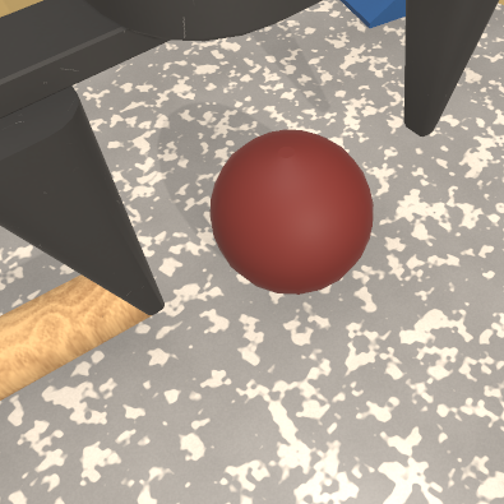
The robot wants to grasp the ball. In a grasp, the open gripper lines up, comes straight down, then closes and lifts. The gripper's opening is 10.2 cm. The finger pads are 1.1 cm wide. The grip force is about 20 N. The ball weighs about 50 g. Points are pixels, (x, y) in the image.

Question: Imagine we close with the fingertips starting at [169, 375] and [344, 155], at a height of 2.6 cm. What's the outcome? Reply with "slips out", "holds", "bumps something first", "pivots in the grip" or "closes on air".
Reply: holds
